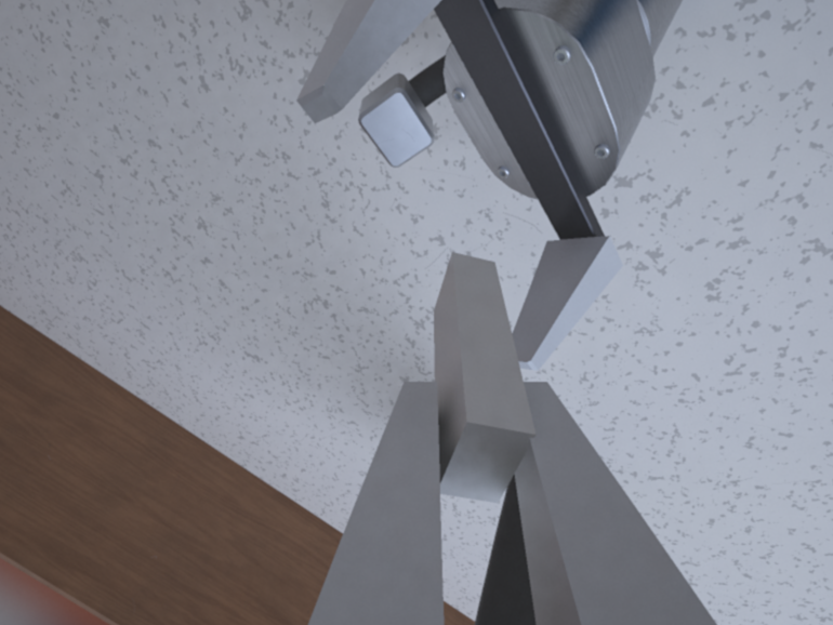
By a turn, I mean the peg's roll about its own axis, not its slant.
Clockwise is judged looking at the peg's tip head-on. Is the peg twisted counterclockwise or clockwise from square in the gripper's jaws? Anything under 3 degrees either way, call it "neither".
counterclockwise

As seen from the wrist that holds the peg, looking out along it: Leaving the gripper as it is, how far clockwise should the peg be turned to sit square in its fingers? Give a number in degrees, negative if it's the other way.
-14

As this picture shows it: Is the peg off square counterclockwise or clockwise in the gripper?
clockwise
